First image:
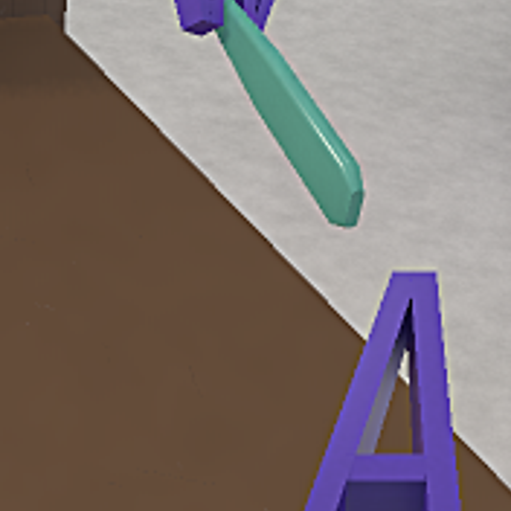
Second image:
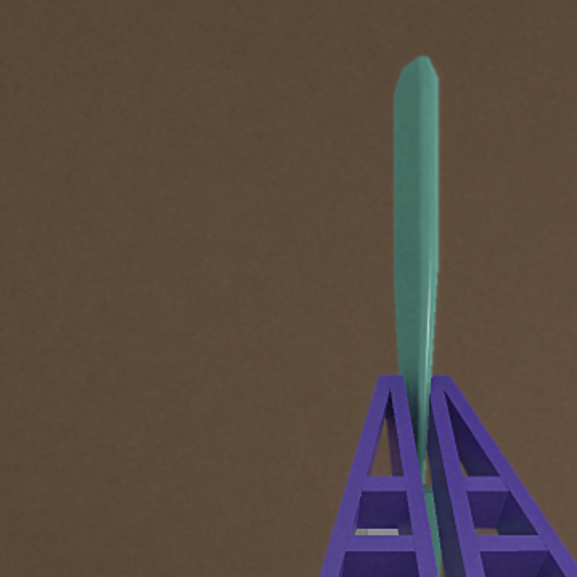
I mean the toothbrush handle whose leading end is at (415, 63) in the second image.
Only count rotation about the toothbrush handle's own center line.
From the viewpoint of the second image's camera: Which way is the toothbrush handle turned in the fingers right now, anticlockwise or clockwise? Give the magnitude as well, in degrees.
18° clockwise
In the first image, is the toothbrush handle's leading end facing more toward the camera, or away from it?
toward
